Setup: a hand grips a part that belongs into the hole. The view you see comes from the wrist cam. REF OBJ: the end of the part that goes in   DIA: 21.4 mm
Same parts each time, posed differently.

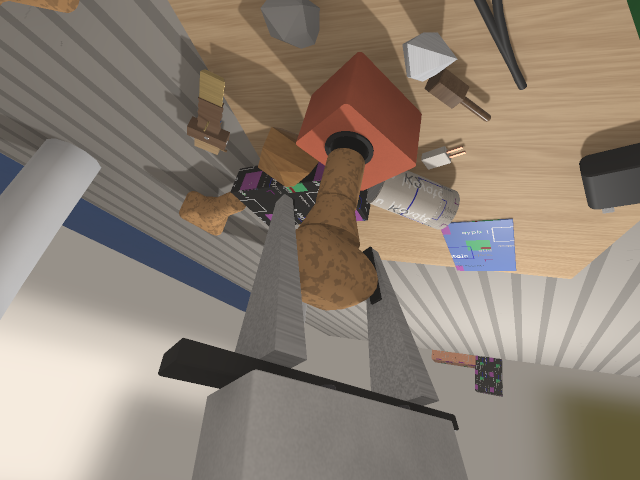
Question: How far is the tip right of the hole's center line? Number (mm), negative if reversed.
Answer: 0.0

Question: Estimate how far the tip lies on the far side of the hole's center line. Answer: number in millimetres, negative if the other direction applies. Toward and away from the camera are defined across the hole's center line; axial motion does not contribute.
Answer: 0.0

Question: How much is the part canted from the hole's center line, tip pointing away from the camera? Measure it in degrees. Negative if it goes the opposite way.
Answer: 0

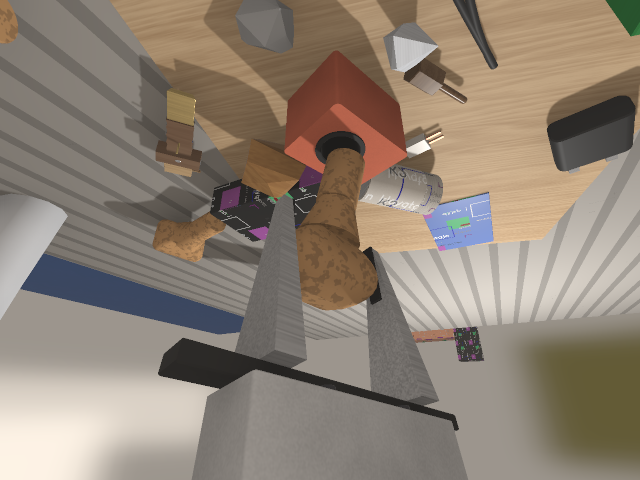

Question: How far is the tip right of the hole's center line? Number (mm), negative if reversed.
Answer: 3.2

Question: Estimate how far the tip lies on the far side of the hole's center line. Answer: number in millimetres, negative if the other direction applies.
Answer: 2.5

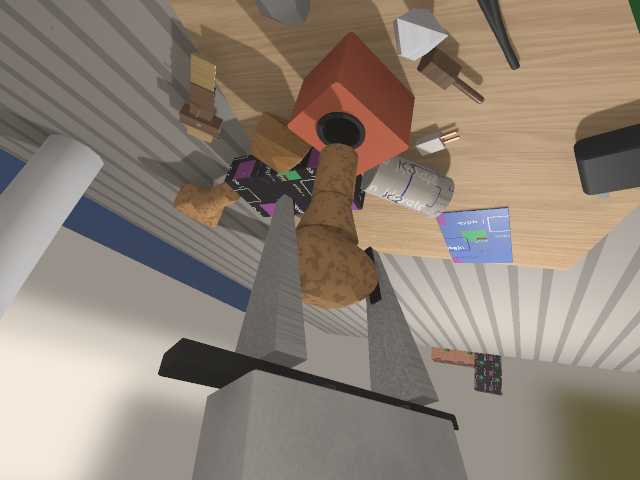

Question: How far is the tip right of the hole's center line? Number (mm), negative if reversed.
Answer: 2.4

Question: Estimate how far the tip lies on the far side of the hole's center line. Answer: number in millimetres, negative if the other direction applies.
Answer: 2.2

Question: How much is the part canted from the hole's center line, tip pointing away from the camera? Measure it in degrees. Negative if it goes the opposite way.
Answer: -2

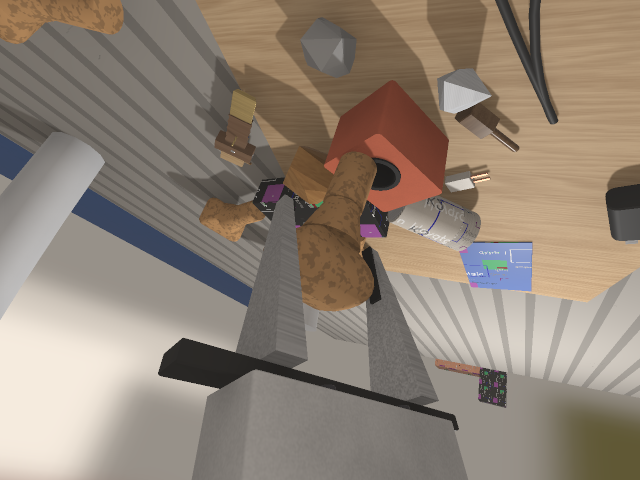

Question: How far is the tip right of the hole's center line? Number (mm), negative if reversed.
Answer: -11.0

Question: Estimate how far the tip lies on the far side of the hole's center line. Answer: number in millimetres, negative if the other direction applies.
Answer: -7.2

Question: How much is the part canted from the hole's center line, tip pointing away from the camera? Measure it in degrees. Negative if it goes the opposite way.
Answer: 0
